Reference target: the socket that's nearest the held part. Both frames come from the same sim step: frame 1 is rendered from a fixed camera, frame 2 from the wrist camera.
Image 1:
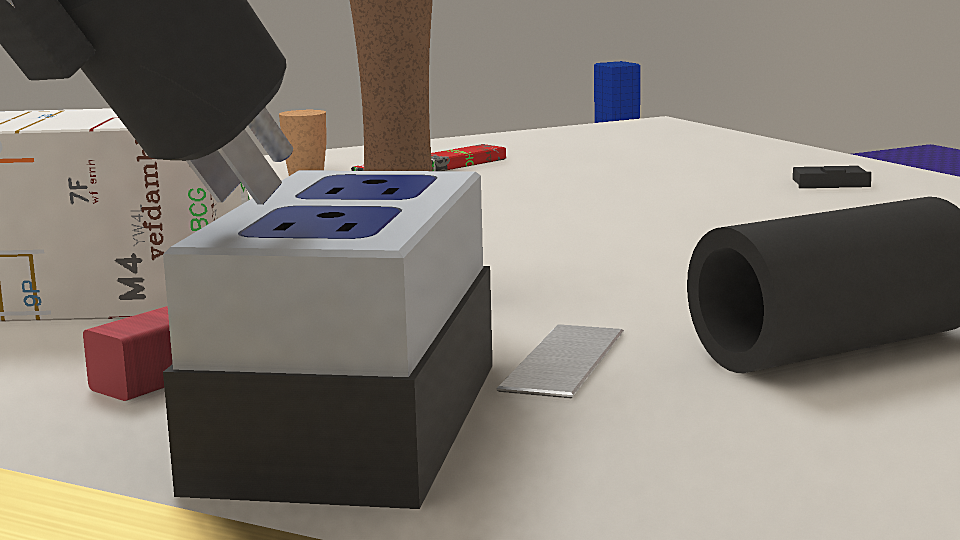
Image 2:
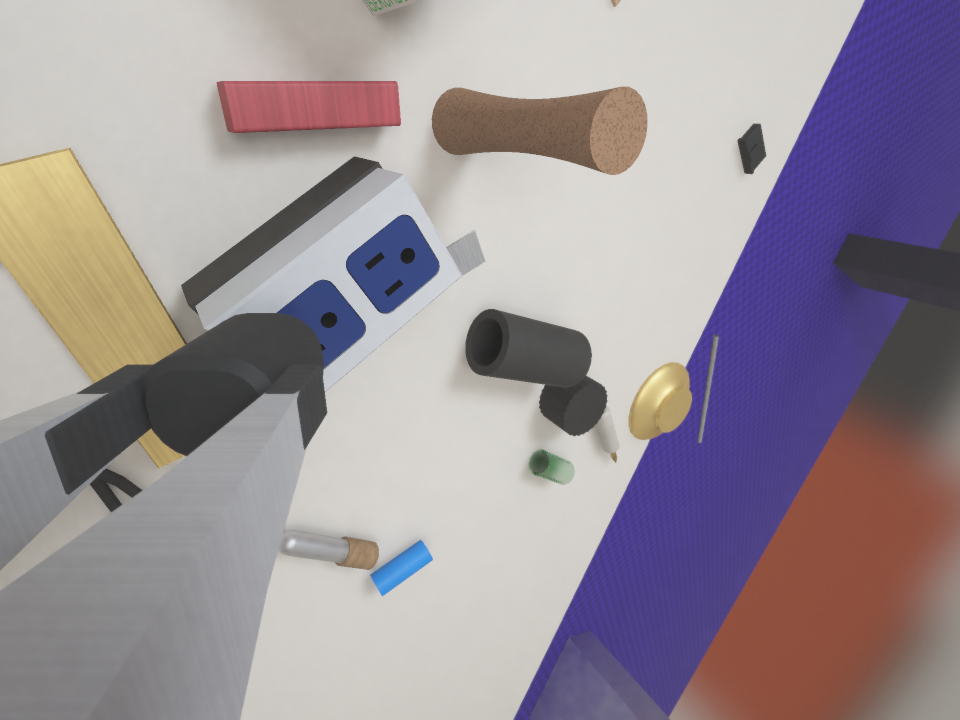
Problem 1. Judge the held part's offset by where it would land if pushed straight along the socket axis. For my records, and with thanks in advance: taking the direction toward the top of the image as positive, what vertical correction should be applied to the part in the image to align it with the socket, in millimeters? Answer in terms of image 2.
-4.2 mm

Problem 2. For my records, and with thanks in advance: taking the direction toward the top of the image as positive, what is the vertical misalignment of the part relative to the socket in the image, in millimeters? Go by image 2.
+4.2 mm

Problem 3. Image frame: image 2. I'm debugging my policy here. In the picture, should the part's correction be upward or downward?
Downward

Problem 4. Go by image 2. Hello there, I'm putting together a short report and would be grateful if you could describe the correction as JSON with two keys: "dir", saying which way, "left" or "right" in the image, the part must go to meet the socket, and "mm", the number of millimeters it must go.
{"dir": "right", "mm": 10.2}

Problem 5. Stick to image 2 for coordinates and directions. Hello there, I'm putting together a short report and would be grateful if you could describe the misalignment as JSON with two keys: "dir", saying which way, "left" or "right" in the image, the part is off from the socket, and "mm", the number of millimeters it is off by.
{"dir": "left", "mm": 10.2}

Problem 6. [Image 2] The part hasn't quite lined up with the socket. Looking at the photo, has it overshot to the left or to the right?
It has overshot to the left.

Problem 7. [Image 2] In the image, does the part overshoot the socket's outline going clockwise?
Yes.

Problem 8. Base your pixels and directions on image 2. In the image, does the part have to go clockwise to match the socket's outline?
No.

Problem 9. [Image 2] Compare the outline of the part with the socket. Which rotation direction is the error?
Clockwise

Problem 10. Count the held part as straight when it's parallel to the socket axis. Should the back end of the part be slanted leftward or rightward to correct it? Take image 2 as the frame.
It should be slanted rightward.

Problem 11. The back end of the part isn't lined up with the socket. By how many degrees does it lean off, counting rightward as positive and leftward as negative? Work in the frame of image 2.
-32.8°

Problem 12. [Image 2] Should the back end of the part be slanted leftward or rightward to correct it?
It should be slanted rightward.
